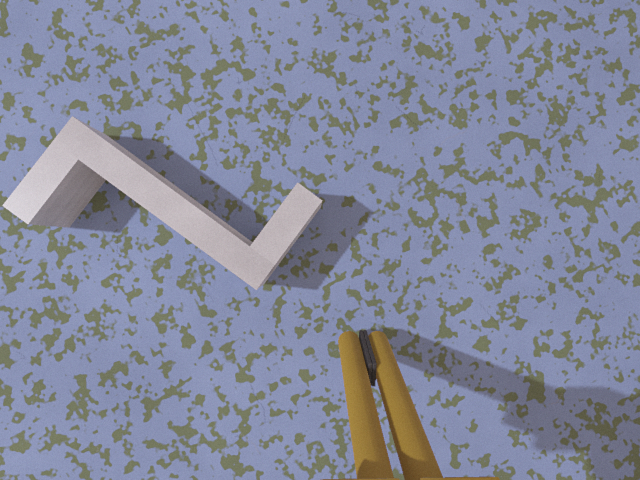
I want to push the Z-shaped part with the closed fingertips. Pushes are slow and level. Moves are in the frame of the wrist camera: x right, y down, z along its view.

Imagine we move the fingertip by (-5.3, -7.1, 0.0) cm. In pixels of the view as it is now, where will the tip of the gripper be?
(257, 199)

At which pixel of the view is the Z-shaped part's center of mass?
(175, 206)

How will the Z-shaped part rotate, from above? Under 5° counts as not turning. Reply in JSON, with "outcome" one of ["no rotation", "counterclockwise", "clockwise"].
{"outcome": "counterclockwise"}

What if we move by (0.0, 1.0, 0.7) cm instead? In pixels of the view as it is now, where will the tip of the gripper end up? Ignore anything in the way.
(360, 355)

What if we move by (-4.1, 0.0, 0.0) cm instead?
(280, 340)
